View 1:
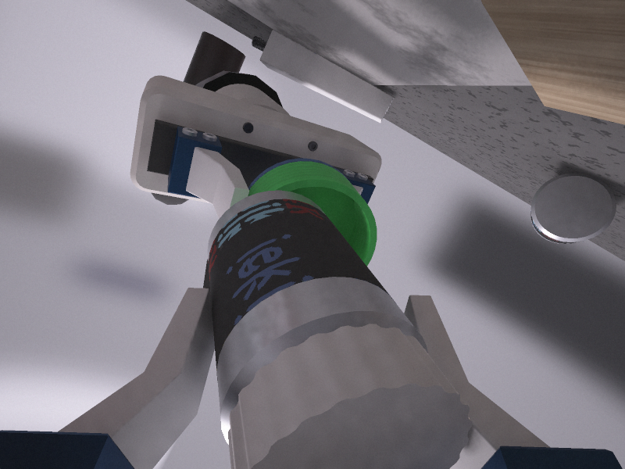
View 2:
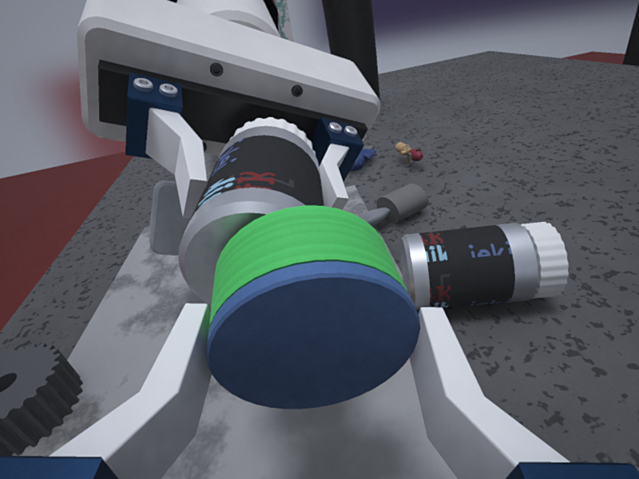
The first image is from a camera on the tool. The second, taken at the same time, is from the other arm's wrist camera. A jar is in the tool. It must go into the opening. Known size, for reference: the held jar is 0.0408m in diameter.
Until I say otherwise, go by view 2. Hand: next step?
Swing the jar's rear end 6° to the left and 2° toward the viewer, pivoting on its leading end. Shift the jar 13.1 mm to the right and 2.9 mm away from the viewer. Then slide it straight in.

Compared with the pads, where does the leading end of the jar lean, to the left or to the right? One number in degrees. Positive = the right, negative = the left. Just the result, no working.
-18
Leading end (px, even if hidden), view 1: [272, 247]
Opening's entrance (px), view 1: [310, 245]
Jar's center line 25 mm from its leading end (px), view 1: [290, 292]
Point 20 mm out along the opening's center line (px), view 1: [322, 279]
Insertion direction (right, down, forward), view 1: [-0.18, -0.47, 0.87]
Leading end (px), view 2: [255, 271]
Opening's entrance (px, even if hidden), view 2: [304, 279]
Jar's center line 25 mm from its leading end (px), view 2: [262, 221]
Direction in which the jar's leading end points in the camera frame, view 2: [0.05, 0.58, -0.82]
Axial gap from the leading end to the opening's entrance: 2.2 mm
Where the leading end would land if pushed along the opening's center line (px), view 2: [255, 276]
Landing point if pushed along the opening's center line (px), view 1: [271, 243]
